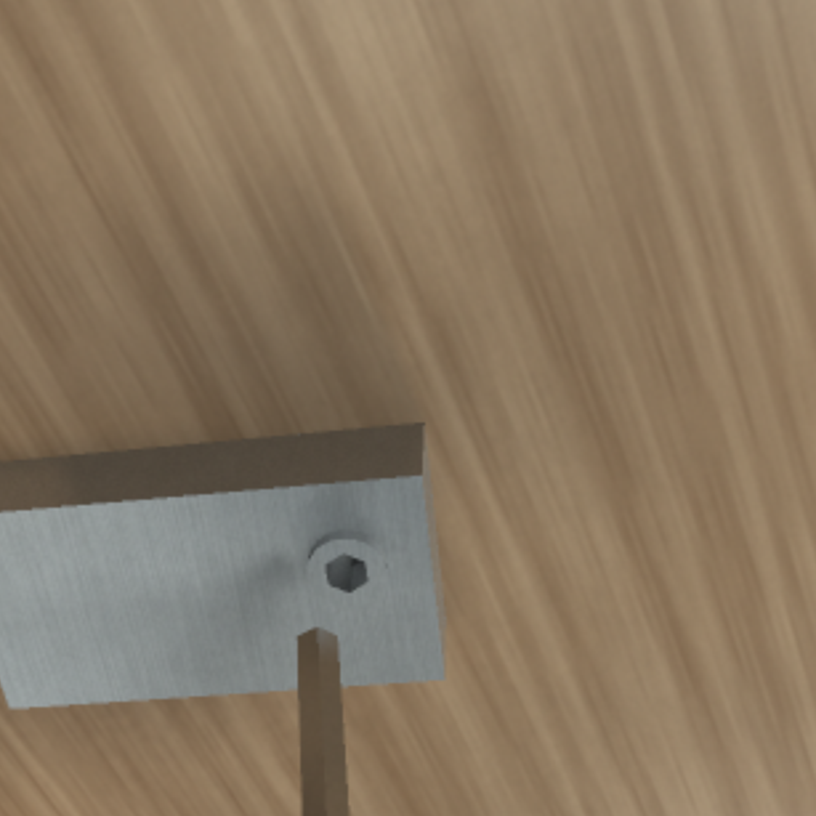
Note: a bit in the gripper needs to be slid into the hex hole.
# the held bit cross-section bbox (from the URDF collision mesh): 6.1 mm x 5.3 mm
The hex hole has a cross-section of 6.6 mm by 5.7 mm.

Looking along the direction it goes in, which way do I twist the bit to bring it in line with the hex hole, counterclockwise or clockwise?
Twist it 9° counterclockwise.
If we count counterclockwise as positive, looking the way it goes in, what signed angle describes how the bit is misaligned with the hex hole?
-9°
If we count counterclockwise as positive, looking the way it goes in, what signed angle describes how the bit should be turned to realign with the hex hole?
9°
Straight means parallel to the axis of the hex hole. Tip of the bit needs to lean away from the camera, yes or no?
Yes
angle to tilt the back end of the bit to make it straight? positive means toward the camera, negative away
+3°
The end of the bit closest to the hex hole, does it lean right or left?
It leans left.
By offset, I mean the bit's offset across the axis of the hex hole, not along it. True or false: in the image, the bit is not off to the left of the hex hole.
False
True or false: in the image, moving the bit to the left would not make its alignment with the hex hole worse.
False
